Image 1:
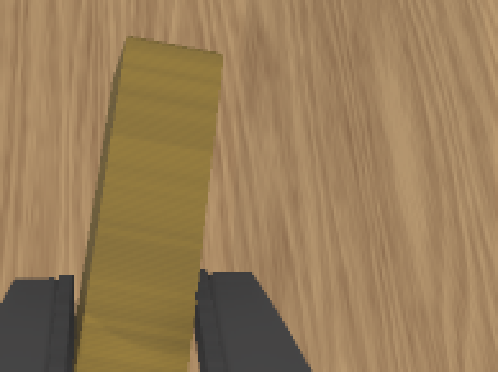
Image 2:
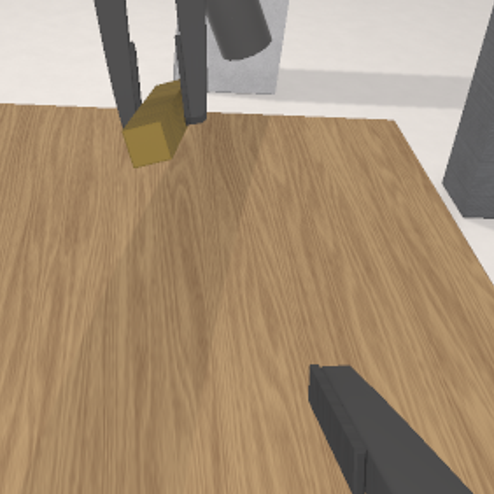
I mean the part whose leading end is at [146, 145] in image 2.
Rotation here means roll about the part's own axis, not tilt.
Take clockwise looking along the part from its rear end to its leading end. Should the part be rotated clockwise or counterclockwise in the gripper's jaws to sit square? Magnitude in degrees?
counterclockwise, 8.9°

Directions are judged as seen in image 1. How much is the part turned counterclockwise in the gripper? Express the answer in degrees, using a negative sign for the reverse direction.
-8.9

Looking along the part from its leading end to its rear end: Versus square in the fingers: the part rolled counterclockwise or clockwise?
counterclockwise

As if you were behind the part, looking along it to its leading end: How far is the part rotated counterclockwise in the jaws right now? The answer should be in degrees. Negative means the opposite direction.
-8.9
